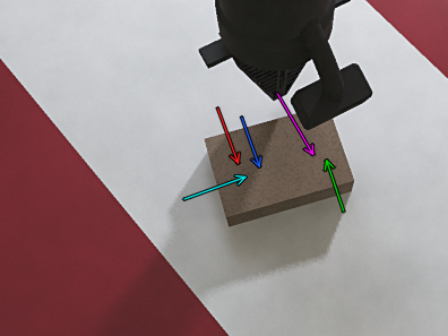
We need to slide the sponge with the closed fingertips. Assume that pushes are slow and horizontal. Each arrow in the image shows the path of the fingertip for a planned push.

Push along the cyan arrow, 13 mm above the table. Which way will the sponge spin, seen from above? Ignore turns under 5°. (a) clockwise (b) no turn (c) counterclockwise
b
